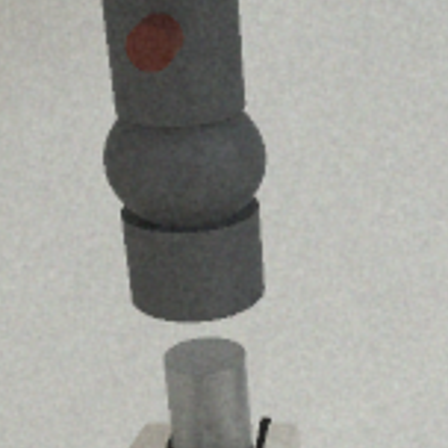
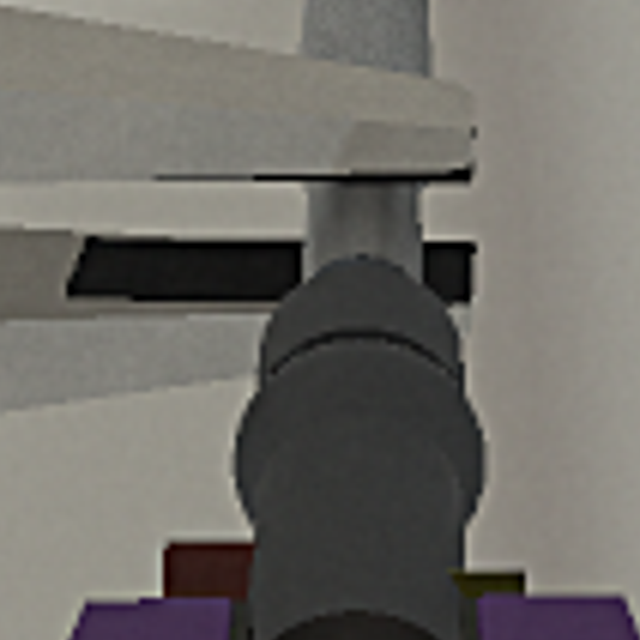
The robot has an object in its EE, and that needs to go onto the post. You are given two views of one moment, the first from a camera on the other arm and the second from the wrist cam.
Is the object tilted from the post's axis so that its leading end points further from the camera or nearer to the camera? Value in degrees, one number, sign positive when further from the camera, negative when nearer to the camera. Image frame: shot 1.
0

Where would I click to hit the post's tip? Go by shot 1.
[204, 355]

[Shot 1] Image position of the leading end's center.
[198, 294]

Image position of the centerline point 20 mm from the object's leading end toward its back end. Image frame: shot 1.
[183, 133]

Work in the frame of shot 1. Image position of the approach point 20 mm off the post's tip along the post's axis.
[190, 203]

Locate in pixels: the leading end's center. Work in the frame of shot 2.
[361, 357]

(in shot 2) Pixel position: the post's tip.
[361, 311]

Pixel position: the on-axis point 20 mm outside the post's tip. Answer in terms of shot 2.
[360, 427]

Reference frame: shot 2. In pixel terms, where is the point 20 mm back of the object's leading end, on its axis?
[359, 482]

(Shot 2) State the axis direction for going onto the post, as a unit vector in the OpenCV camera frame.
[-0.01, -0.40, 0.92]

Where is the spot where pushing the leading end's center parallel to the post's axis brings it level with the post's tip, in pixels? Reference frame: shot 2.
[361, 311]

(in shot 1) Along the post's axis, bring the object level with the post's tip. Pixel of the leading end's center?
[204, 355]
